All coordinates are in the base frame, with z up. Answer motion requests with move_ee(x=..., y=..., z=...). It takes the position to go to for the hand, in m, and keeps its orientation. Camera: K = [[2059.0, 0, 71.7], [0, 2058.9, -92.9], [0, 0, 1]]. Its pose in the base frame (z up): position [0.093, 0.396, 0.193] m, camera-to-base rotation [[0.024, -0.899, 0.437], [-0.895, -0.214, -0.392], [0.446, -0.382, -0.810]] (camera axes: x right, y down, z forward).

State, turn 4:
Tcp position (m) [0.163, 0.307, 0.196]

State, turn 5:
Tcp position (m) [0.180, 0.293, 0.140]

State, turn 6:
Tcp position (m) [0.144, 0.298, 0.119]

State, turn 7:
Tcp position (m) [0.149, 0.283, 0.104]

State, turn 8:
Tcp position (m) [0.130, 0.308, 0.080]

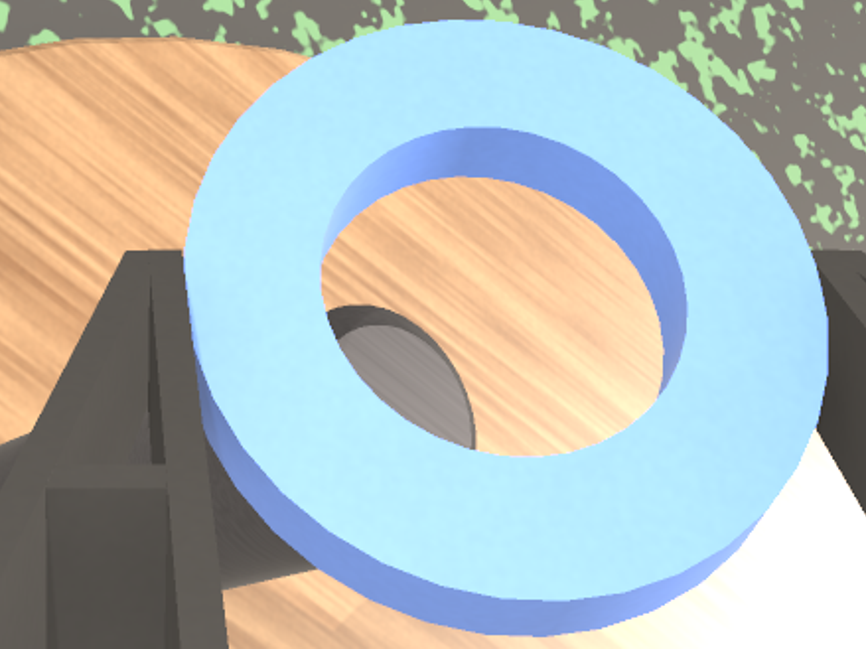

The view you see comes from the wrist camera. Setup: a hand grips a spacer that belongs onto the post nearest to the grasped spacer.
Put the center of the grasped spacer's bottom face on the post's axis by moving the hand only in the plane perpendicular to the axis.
move_ee(x=0.126, y=0.308, z=0.080)
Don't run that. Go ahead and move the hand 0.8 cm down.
move_ee(x=0.130, y=0.308, z=0.072)
